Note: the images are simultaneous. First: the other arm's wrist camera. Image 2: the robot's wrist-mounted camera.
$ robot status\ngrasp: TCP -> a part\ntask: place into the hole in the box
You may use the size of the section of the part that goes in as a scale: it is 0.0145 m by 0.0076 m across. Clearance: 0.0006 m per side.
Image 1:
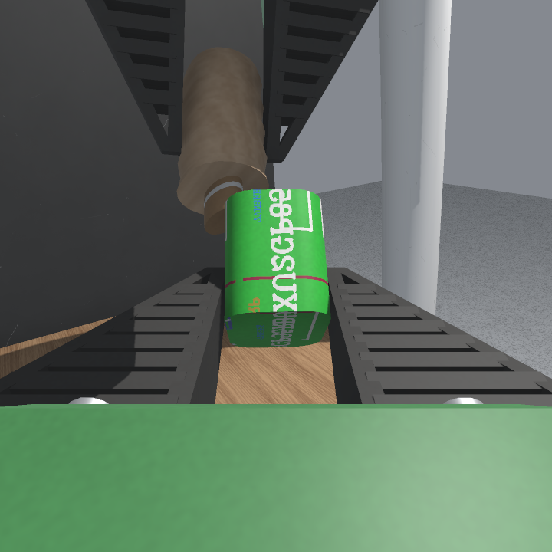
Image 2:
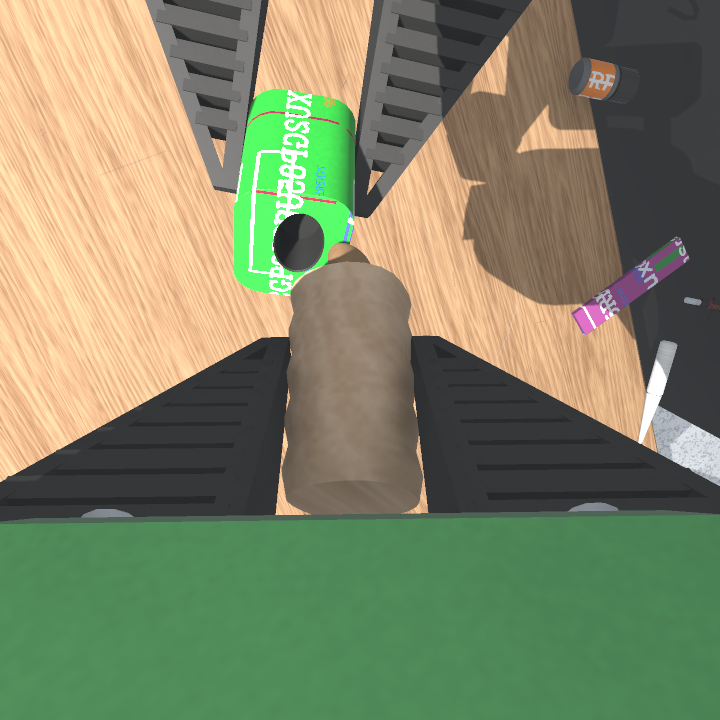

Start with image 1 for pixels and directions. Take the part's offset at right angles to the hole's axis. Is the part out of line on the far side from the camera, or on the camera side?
On the far side from the camera, 3 mm.
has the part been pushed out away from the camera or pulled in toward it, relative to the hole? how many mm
pushed out away from the camera, 3 mm
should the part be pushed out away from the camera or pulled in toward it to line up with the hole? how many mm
pulled in toward the camera, 3 mm
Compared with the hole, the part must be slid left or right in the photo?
Right
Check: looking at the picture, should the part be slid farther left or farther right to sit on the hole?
Farther right
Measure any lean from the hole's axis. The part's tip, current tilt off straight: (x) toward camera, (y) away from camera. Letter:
x
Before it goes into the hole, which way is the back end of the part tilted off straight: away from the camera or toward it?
The back end is tilted 2° away from the camera.
